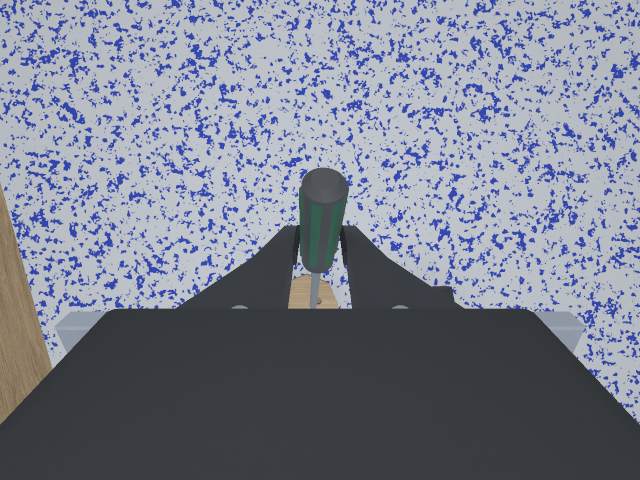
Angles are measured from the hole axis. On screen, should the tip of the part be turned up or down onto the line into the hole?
up
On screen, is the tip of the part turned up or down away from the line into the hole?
down
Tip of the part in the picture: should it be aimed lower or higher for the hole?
higher
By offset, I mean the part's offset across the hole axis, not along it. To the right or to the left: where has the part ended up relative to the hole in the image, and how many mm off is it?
To the left, 3.4 mm
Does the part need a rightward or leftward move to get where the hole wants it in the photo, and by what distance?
Rightward, 3.4 mm
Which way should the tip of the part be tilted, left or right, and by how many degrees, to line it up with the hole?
Right, 2 degrees
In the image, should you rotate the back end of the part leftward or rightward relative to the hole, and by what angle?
Leftward, 2°
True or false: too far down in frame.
True
